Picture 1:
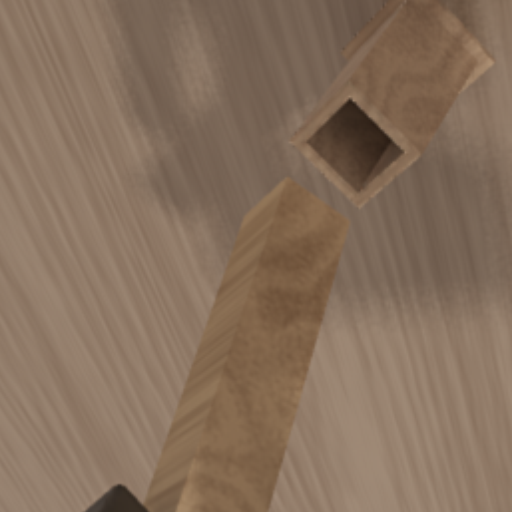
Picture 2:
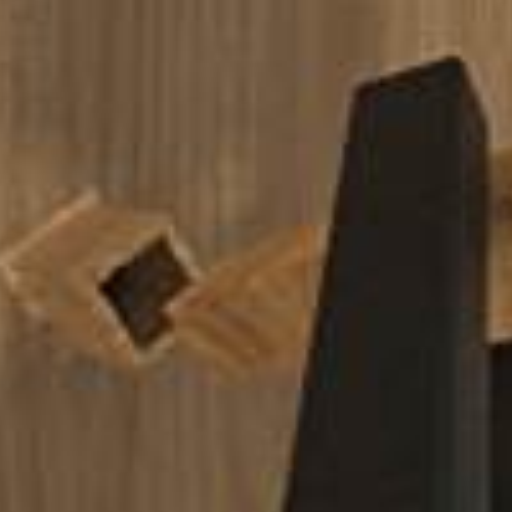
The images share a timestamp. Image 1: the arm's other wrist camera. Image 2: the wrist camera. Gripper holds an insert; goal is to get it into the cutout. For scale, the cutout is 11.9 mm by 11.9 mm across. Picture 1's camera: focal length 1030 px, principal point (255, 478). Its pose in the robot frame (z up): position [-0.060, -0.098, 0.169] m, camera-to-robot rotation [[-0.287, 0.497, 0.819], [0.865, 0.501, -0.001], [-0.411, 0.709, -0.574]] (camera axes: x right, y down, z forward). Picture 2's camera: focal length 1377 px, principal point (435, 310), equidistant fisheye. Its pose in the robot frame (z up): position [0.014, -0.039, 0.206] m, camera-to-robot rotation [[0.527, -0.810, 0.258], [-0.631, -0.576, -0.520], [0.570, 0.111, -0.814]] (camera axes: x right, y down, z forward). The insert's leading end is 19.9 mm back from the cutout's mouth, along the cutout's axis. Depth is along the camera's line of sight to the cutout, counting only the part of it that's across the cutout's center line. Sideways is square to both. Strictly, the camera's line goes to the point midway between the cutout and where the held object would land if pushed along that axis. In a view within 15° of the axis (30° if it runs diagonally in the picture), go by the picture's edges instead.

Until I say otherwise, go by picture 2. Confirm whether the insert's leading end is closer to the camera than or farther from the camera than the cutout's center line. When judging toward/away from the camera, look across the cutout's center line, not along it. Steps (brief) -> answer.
Picture 2: tip at (222, 317), cutout at (153, 295)
Picture 1: tip at (297, 214), cutout at (353, 148)
Let g be the gap along the axis, d the offset away from picture 2's camera, and s the offset downward in picture 2
s ≈ 0.6 mm
In picture 2 it looks 9.1 mm out along the axis: 0.4 g + 0.91 d = 9.1
In picture 1 it looks 12.1 mm out along the axis: 0.61 g + 0.39 d - 0.7 s = 12.1
Solving: g = 19.7 mm, d = 1.4 mm
So: farther
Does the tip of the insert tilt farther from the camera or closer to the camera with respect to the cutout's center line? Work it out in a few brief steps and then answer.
Tip at (222, 317)
50 mm back along its center line: (404, 269)
If it were straight, that would be at (453, 379)
The difference has a component of 66.8 px closer to the camera
At about 8.69 px/mm, that's 66.8 / 8.69 = 7.7 mm
Its tail end leans asin(7.7 / 50) = 9° that way, so its tip points farther from the camera
So: farther
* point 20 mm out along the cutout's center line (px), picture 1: (304, 220)
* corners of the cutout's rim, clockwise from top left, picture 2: (97, 286), (164, 235), (207, 303), (143, 354)
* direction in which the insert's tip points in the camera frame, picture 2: [-0.48, 0.09, 0.87]
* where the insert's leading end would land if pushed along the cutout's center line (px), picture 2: (159, 301)
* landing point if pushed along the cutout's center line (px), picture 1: (346, 144)
